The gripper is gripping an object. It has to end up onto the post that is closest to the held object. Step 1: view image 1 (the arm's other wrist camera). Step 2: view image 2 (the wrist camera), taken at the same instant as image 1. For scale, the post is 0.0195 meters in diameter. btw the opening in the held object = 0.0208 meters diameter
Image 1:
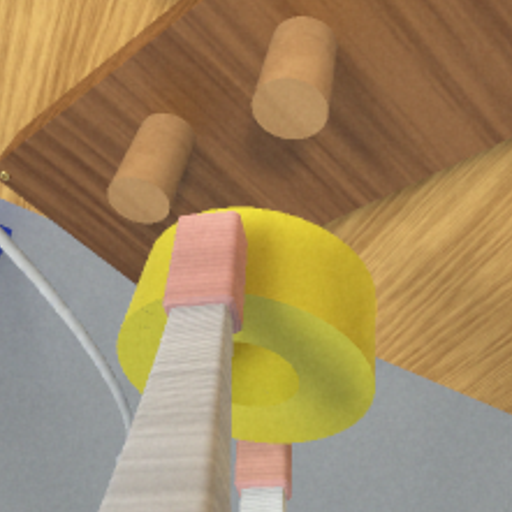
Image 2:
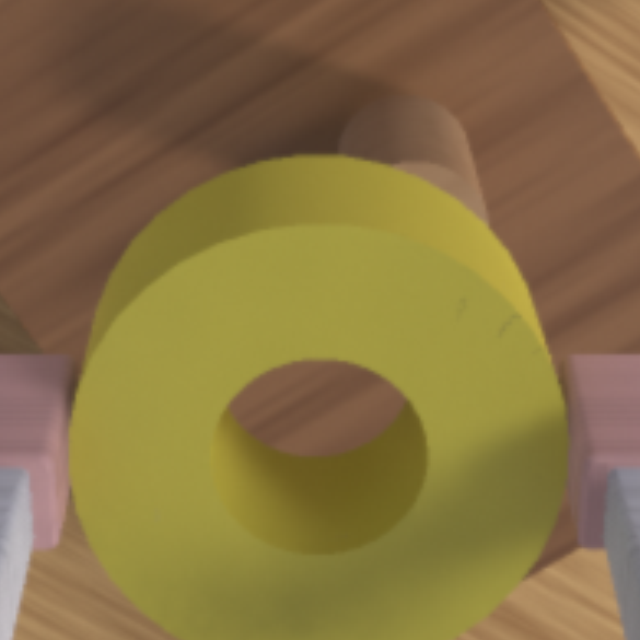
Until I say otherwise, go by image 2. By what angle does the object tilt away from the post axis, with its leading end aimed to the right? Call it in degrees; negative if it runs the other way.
-1
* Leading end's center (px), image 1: (259, 289)
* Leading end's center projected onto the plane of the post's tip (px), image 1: (289, 148)
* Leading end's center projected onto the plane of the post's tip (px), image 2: (316, 219)
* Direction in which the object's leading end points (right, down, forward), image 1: [0.15, -0.57, 0.81]
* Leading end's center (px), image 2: (315, 368)
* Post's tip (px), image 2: (414, 233)
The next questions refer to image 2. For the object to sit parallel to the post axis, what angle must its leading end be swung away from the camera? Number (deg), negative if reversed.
1
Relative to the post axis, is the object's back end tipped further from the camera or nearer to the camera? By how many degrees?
Further, 1°
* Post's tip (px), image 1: (289, 109)
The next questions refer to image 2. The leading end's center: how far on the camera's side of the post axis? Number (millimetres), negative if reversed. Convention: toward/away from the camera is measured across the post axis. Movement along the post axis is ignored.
2.8
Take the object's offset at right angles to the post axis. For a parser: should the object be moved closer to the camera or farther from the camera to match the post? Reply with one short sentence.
It should be moved farther from the camera.
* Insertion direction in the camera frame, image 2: [0.00, -0.24, 0.97]
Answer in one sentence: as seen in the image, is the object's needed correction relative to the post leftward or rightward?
Its needed correction is rightward.
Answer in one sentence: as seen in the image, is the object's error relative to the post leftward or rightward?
Its error is leftward.
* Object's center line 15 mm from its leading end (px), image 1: (246, 354)
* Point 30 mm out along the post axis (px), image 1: (270, 194)
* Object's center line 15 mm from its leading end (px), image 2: (318, 436)
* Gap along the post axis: 44.8 mm
